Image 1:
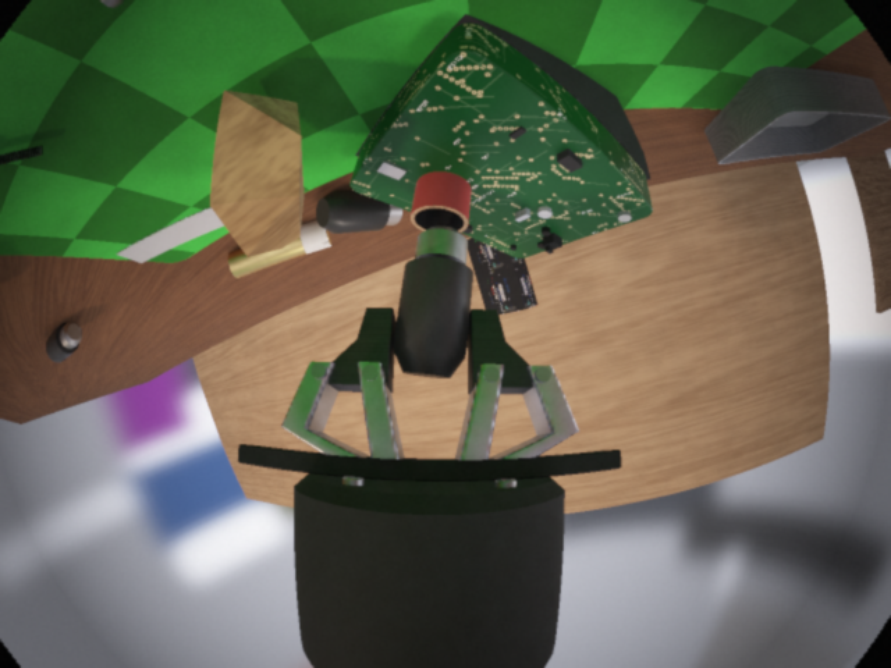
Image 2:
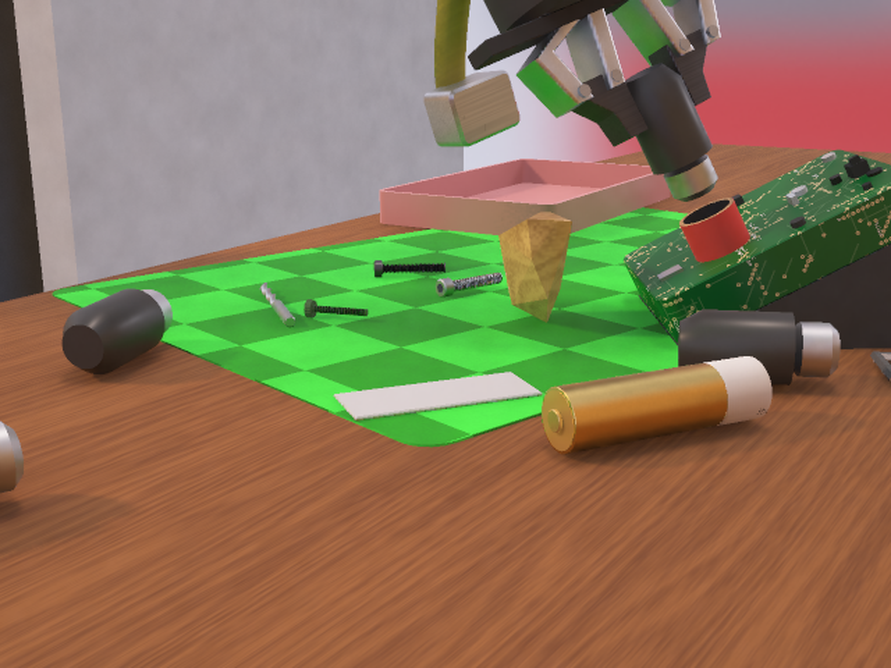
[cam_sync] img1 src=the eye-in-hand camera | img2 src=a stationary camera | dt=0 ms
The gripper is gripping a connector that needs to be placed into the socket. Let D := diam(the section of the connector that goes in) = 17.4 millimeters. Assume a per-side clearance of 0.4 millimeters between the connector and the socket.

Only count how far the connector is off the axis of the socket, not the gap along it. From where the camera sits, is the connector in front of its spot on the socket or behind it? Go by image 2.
behind
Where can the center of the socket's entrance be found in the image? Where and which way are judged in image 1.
[439, 221]
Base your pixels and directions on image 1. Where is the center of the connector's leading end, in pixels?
[443, 234]
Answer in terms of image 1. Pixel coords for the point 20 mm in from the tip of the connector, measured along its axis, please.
[437, 288]
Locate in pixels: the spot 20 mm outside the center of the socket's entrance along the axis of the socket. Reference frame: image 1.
[432, 271]
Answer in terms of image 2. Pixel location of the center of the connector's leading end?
[698, 193]
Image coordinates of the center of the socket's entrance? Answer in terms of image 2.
[706, 211]
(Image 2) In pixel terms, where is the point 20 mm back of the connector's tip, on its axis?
[675, 144]
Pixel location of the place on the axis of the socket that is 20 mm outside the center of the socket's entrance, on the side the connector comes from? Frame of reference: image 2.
[683, 163]
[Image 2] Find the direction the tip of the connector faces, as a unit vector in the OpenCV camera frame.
[0.46, 0.85, 0.24]
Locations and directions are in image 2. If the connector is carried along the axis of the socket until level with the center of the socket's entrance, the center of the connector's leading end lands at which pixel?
[705, 209]
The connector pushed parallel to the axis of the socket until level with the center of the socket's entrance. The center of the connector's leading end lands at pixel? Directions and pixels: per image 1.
[445, 218]
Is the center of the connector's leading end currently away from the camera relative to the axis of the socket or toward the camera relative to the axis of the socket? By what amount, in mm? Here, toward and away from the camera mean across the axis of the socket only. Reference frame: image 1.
2.5 mm toward
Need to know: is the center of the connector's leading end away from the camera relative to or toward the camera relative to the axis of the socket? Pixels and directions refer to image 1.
Toward
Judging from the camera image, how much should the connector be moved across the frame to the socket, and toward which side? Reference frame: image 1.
2.2 mm toward the left
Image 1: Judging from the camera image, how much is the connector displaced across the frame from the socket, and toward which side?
2.2 mm toward the right
